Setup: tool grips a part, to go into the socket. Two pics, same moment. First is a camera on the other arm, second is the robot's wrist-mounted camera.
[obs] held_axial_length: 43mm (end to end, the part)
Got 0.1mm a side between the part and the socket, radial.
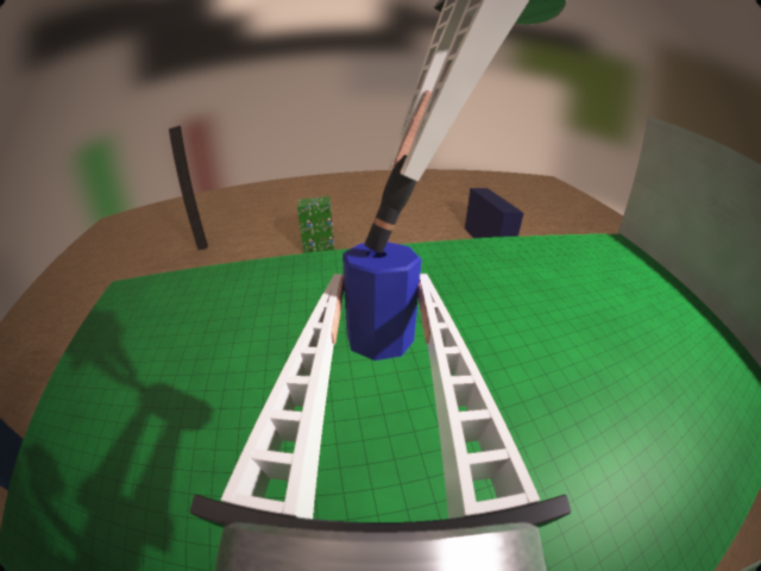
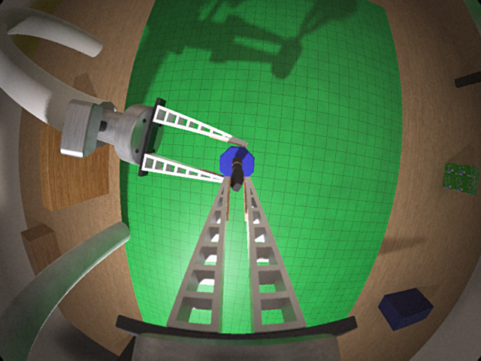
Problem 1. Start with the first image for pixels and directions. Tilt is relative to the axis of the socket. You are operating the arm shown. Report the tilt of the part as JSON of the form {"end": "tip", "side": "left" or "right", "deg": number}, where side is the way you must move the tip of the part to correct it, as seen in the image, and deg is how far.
{"end": "tip", "side": "right", "deg": 22}
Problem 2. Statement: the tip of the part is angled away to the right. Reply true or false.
false
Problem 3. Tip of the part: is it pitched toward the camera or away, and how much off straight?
Toward, 6°
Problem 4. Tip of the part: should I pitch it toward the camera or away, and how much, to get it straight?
Away, 6°
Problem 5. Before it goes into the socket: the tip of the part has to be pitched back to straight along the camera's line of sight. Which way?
Away from the lens
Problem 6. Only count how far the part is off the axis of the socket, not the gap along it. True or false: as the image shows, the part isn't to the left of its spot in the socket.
False
